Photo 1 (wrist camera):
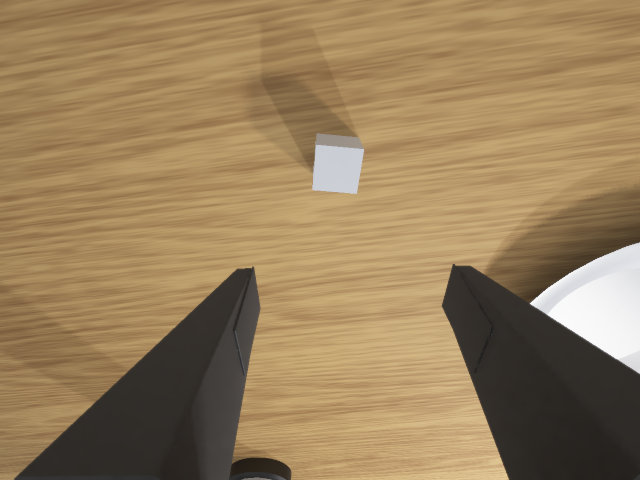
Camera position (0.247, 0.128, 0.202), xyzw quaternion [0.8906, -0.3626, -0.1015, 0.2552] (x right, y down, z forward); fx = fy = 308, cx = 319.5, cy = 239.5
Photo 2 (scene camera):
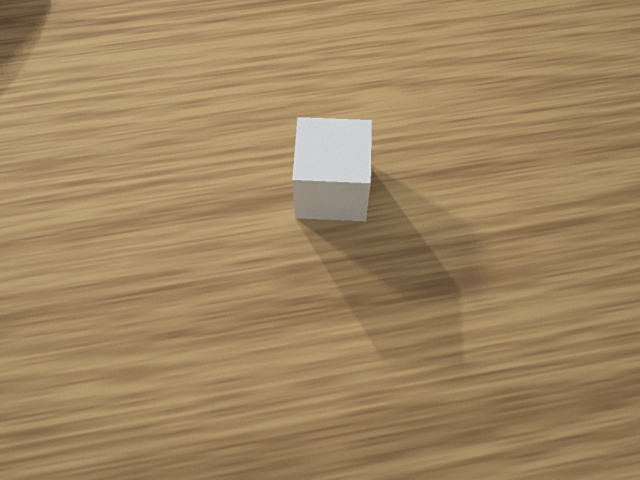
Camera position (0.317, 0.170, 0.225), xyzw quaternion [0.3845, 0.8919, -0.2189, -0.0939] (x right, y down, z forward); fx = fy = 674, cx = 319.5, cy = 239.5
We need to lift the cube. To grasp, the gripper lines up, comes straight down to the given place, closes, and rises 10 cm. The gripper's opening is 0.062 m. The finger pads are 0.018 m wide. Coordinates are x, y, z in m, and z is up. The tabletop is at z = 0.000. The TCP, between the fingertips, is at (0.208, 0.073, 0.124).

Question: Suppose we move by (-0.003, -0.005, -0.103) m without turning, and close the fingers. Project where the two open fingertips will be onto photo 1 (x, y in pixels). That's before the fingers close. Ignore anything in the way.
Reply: (288, 185) and (388, 184)

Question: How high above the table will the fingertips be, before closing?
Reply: 0.021 m

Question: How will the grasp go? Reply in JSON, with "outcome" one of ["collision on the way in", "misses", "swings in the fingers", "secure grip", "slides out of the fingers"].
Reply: {"outcome": "secure grip"}
